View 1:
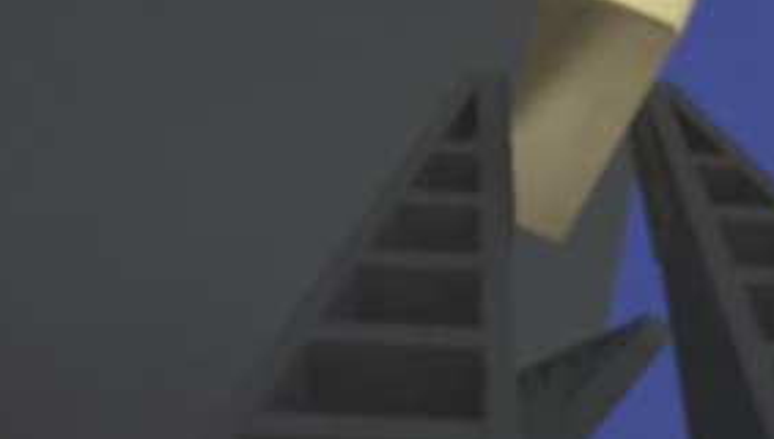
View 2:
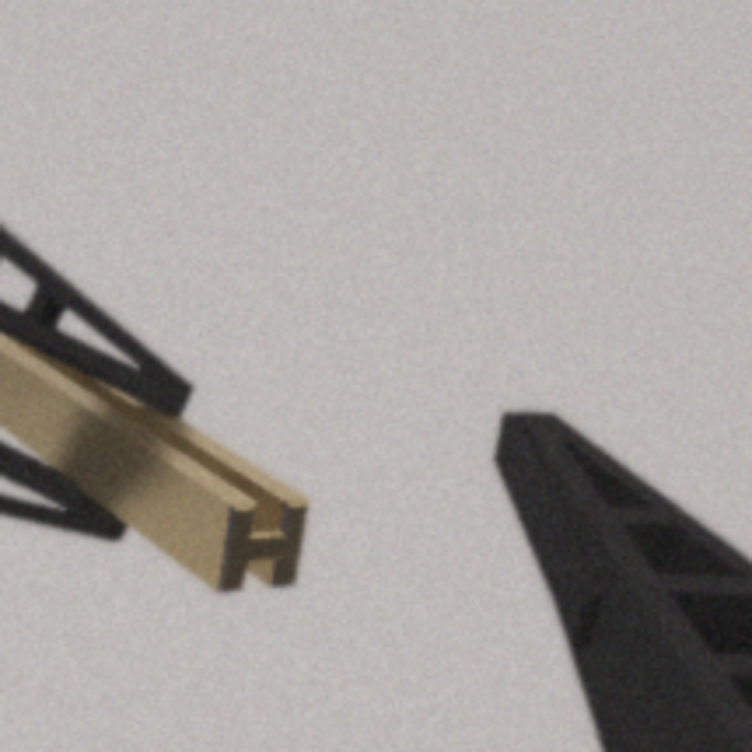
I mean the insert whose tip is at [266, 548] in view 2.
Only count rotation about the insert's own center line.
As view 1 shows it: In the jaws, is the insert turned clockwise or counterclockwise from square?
Clockwise

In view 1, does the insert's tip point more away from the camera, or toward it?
Away

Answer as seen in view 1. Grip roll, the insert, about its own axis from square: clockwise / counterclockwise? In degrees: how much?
Clockwise, 21°

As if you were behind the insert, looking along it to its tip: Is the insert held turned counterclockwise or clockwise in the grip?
Clockwise
